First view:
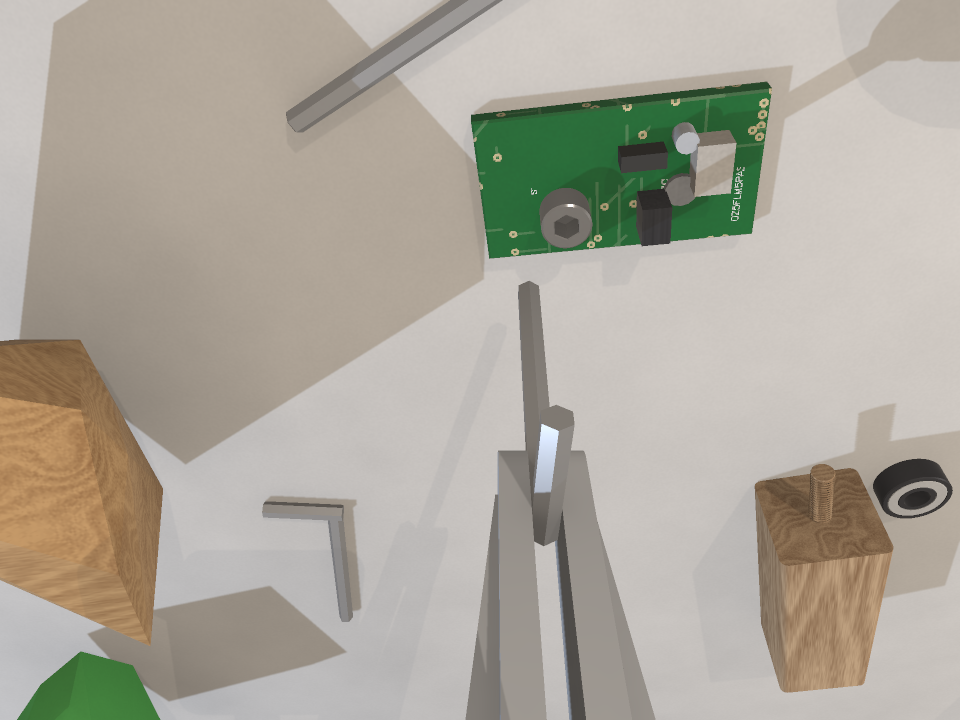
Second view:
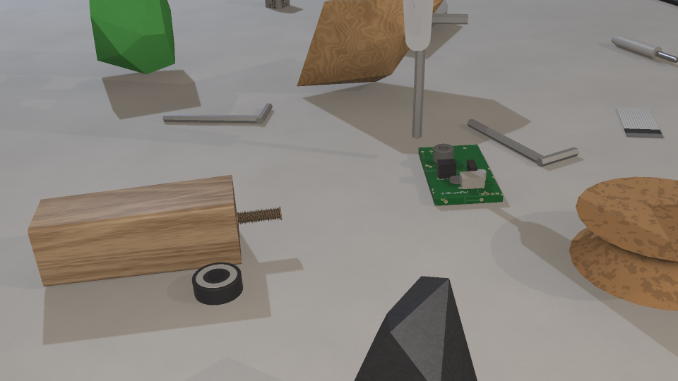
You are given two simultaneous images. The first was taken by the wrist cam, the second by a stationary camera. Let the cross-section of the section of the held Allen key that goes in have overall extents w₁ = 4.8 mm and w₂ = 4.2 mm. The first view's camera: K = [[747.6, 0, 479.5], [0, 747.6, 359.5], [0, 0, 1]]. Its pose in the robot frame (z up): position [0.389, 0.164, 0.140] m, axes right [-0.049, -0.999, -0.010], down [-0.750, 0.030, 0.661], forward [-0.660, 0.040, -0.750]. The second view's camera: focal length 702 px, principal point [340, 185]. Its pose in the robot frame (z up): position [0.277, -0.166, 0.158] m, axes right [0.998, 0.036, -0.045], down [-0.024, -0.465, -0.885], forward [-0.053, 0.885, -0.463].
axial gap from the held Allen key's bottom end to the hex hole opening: 2.7 mm
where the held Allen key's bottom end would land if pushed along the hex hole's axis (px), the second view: [416, 141]
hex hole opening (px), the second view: [443, 147]

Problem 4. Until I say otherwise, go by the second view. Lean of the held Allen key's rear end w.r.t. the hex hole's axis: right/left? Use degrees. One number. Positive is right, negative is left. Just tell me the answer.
+2.0

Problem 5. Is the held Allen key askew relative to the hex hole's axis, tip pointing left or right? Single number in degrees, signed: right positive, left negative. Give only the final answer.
-2.0
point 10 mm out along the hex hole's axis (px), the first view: [570, 255]
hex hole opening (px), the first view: [566, 227]
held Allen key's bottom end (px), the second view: [416, 137]

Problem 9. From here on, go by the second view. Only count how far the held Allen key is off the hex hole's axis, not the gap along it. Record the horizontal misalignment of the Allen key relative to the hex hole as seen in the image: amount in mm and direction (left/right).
13.4 mm left

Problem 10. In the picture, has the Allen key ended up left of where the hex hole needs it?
Yes
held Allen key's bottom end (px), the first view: [528, 289]
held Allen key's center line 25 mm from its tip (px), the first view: [533, 367]

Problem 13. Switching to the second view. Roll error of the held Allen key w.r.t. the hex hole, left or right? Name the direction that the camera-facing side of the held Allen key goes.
left

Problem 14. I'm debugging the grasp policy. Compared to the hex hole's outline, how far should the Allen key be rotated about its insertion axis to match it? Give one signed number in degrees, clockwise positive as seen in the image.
-8.3°
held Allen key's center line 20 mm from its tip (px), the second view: [418, 99]

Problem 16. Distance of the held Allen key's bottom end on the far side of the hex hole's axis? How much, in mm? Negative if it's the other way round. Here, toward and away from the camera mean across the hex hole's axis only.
+6.7

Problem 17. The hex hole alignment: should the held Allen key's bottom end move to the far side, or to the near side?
near side
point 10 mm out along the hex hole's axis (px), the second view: [444, 129]
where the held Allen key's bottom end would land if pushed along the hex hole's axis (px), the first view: [527, 282]
